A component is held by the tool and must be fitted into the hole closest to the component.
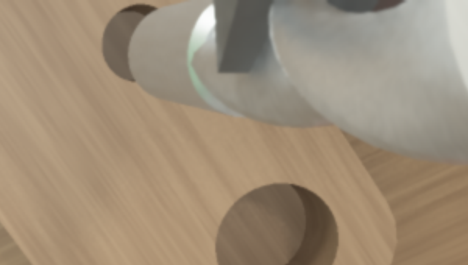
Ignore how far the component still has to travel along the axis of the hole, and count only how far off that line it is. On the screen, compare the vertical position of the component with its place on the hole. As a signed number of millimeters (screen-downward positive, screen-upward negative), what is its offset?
+2.1 mm

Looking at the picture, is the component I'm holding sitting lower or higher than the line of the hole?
lower

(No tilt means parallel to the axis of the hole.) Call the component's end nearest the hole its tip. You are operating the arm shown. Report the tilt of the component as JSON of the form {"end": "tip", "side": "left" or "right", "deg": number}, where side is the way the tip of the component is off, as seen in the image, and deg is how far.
{"end": "tip", "side": "left", "deg": 3}

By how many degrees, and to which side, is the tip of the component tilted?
3° to the left

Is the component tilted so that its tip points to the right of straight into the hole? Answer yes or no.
no
